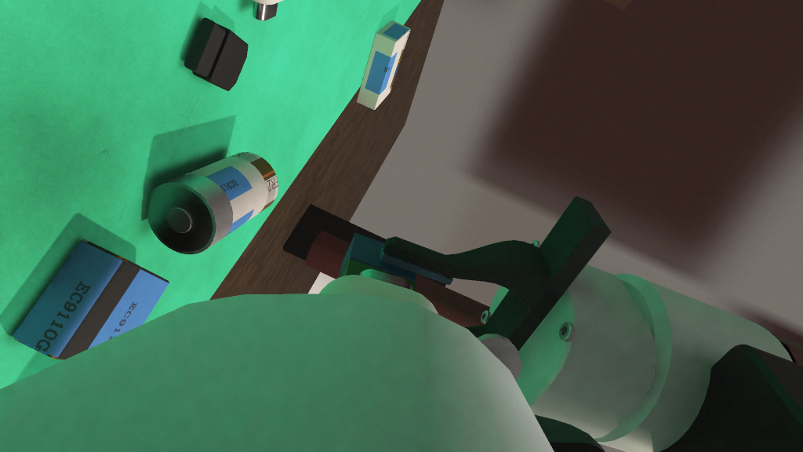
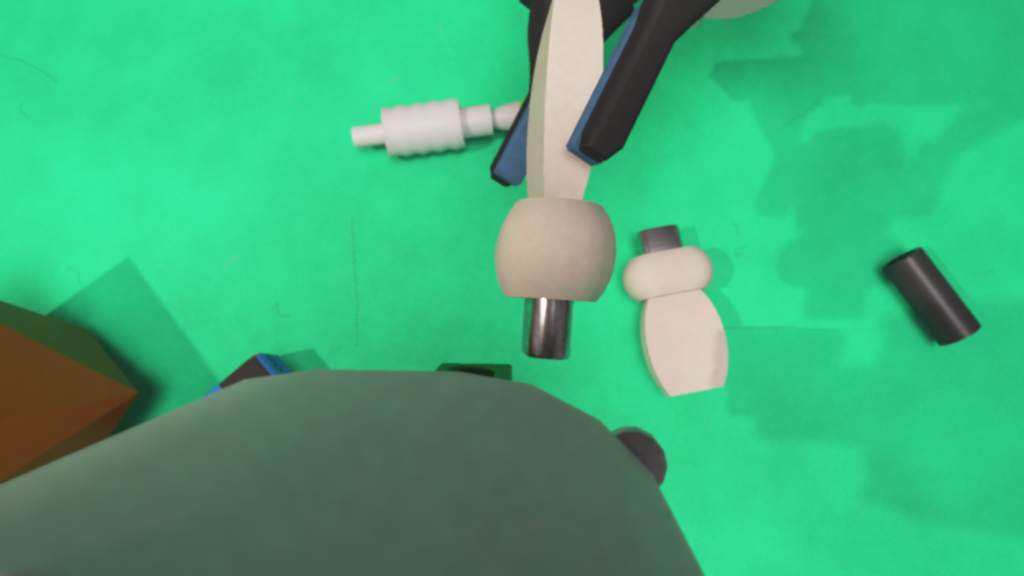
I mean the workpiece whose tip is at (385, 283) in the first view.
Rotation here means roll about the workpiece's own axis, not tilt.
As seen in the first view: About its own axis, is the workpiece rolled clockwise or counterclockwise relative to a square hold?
Clockwise
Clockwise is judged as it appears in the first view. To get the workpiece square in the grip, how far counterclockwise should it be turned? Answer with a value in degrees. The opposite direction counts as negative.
17.9
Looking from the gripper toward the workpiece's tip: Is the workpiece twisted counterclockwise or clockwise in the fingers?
Clockwise
